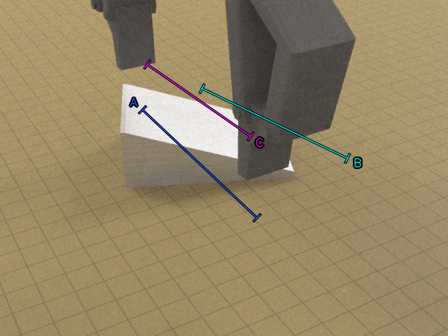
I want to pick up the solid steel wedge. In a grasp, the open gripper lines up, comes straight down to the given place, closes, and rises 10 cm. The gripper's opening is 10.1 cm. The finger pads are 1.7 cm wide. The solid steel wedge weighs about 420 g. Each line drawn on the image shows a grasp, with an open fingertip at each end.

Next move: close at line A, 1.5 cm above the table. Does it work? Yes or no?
No
